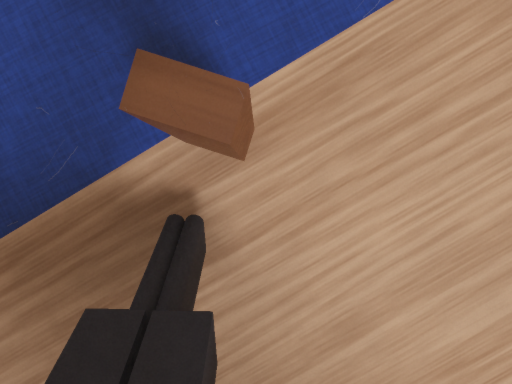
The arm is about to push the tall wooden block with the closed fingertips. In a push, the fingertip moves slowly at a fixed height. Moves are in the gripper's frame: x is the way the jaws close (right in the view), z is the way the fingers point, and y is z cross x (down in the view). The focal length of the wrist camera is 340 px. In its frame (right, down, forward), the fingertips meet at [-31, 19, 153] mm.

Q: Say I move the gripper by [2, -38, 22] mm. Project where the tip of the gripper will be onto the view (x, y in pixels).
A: [192, 135]

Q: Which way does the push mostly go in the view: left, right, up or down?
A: up

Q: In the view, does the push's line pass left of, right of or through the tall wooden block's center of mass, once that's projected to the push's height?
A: Left of it

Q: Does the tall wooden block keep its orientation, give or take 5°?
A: No.
